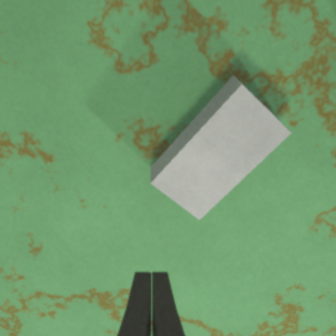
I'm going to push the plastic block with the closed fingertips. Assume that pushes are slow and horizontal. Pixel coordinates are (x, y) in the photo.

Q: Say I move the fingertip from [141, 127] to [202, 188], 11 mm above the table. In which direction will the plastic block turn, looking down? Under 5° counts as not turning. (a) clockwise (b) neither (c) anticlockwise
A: c
